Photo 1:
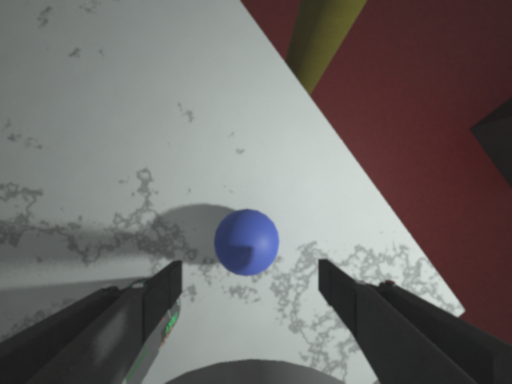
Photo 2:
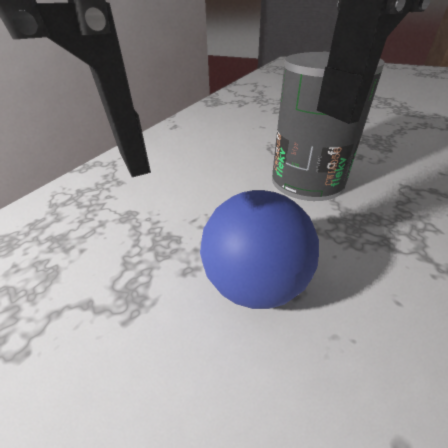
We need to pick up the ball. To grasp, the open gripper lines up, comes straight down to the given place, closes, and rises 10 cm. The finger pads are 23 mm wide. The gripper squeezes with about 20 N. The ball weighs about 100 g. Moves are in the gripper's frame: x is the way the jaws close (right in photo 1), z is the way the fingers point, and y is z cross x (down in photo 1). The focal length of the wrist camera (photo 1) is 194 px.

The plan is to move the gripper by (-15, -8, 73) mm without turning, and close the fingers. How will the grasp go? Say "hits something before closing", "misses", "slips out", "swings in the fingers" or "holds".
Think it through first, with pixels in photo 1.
Open fingertips: (192, 240) and (281, 239)
Their height above the table: 29 mm
Way in: clear.
The fingers overlap it by 40 mm from their tips.
Width at the pads: 69 mm
Once gripped, the pads press on it head-on.
Weight: about 100 g
Center of mass: (246, 240), 0 mm horizontally from the middle of where it's gripped
The pads can hold that.
Answer: holds

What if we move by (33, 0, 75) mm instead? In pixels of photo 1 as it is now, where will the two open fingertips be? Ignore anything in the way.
(236, 246) and (324, 245)
